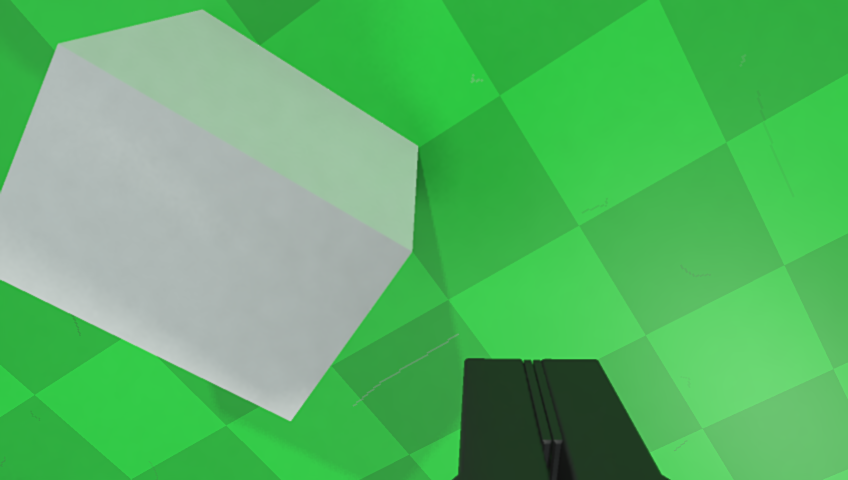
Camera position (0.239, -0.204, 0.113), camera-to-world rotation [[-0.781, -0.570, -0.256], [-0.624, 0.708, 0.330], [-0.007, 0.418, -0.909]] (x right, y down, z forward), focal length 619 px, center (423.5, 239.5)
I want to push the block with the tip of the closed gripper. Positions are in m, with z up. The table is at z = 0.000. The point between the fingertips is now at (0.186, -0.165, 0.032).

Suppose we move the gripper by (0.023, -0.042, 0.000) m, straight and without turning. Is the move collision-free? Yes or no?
Yes
